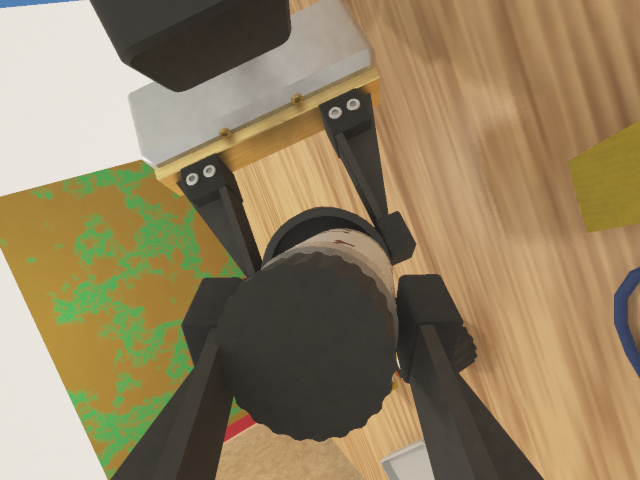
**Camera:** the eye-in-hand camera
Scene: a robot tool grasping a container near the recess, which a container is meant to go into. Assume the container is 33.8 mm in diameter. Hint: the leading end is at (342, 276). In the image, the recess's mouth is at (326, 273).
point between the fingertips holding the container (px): (321, 307)
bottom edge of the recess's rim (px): (326, 329)
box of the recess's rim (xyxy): [269, 216, 384, 329]
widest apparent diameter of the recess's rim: 115 px
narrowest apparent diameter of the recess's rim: 112 px
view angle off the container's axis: 15°
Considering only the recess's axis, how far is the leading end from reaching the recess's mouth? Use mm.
Can't tell exactly when looking along the axis: probably 1 to 14 mm. A look from the side would help.
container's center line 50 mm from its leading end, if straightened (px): (360, 332)
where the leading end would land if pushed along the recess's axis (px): (341, 273)
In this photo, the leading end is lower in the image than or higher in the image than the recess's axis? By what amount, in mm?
higher, 0.1 mm
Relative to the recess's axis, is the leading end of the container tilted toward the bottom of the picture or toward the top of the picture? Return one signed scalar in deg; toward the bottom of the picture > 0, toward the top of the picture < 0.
-1
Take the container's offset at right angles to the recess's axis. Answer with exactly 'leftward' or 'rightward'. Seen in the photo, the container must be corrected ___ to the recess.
leftward
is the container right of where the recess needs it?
yes
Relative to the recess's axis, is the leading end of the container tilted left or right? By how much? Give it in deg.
right, 11°
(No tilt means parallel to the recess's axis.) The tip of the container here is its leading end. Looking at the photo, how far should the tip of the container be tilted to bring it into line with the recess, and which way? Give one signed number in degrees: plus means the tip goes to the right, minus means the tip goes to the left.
-11°
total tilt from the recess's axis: 11°
